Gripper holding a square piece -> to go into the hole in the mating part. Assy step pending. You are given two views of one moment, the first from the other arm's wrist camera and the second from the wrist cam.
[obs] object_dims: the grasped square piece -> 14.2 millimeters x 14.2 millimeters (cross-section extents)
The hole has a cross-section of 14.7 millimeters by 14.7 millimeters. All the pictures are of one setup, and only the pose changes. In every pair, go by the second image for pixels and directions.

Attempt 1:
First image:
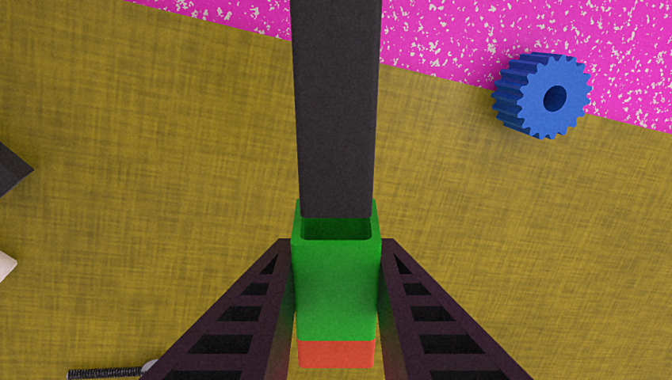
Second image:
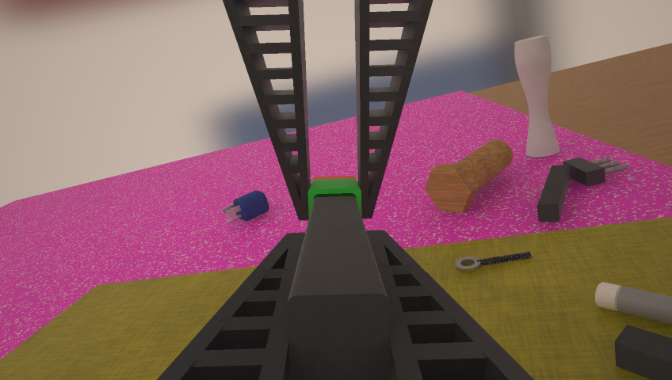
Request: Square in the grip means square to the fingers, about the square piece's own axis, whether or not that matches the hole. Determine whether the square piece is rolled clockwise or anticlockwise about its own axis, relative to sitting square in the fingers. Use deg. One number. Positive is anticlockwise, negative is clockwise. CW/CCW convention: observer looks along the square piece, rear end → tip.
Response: 0

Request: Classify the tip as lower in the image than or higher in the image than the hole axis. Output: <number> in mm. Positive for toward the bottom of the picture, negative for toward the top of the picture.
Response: 0.0

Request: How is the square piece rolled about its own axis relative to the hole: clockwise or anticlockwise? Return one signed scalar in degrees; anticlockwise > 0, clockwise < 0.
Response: 0

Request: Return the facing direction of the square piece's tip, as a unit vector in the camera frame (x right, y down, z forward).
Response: [-0.01, -0.15, 0.99]

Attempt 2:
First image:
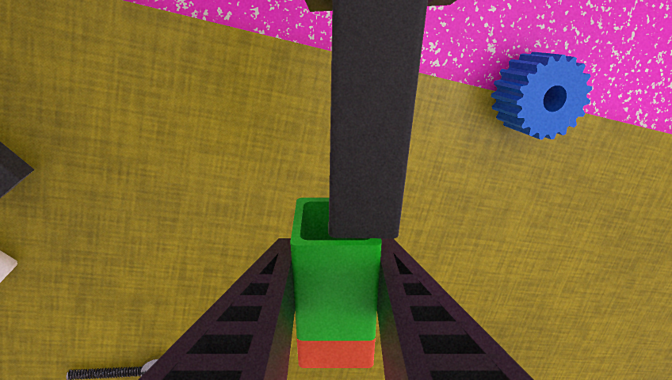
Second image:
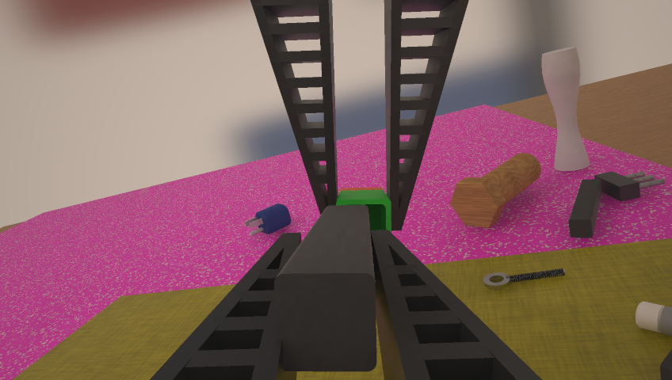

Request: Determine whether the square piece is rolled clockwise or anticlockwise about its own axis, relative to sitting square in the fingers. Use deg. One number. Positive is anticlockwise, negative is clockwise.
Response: 0

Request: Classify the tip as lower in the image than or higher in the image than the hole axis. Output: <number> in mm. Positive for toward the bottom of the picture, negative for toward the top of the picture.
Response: -0.1

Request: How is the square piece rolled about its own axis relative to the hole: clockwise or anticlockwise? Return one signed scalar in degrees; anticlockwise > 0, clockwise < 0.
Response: 0

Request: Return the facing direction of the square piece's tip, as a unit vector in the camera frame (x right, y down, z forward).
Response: [0.06, -0.08, 1.00]

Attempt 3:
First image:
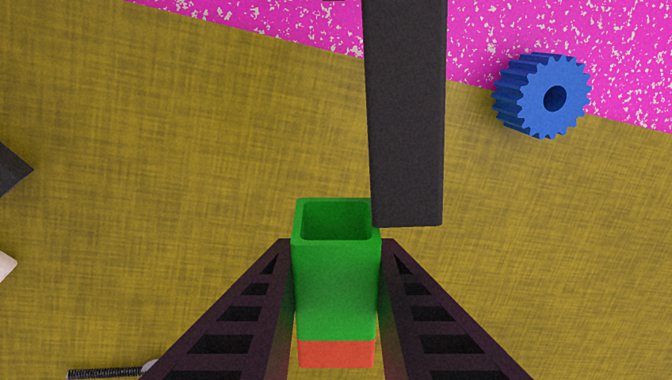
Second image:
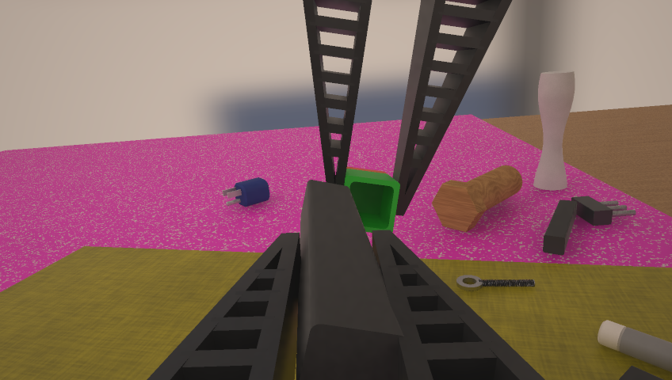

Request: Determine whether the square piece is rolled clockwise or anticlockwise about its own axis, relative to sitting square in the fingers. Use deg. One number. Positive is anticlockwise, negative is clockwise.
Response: -13

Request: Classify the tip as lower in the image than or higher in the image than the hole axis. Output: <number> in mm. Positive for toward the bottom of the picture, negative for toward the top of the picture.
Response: -1.0

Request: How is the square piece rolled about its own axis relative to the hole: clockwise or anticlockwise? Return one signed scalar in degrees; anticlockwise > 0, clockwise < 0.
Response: -4

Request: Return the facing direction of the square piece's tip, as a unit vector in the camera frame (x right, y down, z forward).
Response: [-0.07, -0.26, 0.96]

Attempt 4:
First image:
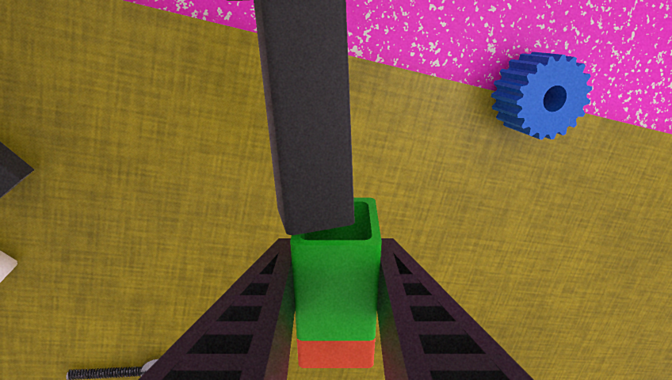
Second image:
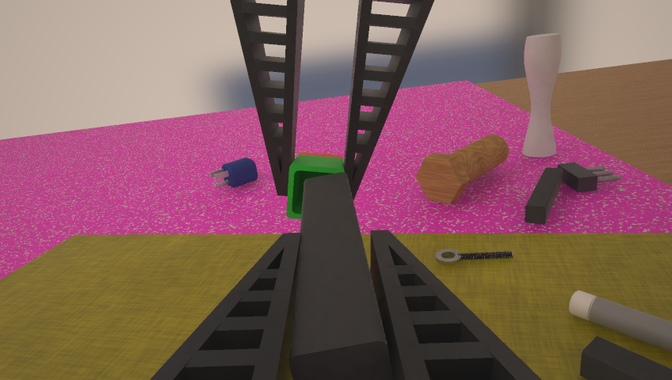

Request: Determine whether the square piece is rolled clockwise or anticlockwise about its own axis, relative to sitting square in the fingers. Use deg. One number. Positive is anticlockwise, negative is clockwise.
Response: 9

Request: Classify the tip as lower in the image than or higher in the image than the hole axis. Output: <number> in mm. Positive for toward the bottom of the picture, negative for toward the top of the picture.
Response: 0.4

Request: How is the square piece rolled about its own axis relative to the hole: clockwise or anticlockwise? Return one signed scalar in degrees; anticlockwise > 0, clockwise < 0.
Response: 15

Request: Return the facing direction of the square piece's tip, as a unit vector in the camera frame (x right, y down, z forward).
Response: [-0.04, -0.32, 0.95]
